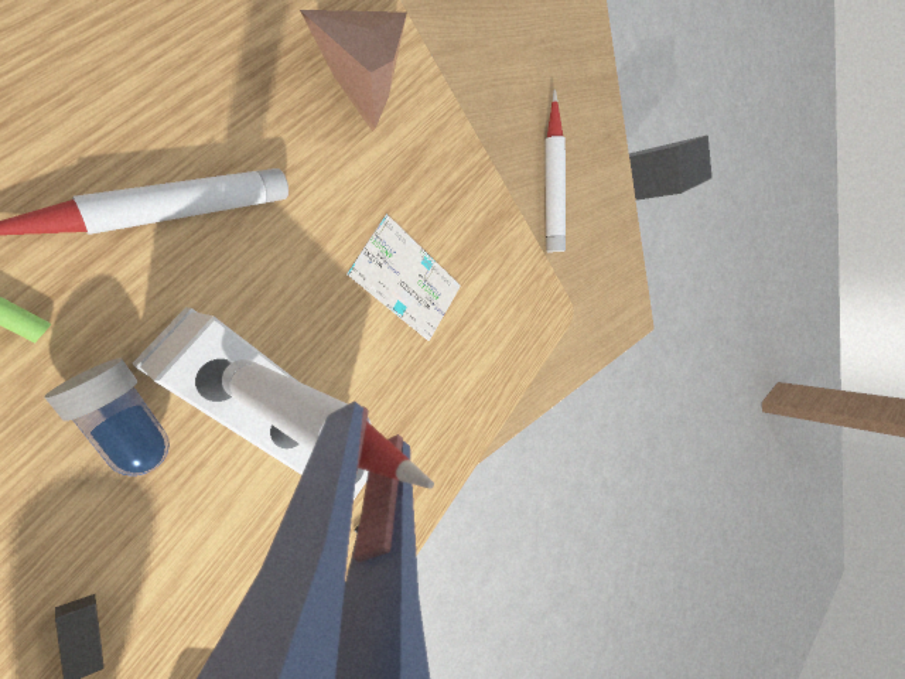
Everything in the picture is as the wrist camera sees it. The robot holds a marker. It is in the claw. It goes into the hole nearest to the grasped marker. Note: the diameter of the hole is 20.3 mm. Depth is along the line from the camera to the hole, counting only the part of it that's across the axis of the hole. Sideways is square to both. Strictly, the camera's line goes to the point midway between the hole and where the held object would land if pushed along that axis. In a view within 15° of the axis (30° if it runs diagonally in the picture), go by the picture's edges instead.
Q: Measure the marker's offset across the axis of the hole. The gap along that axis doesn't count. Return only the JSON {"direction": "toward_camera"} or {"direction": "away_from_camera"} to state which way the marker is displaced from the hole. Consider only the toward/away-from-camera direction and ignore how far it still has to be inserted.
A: {"direction": "away_from_camera"}

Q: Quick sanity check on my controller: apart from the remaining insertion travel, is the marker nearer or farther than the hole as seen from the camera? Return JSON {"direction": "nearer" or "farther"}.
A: {"direction": "farther"}

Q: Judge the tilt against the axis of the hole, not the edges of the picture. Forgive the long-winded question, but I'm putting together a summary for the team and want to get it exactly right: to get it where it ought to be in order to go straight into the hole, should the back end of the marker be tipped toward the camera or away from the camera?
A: Toward

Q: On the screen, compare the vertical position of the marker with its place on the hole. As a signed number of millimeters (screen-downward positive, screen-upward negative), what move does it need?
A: +5.6 mm
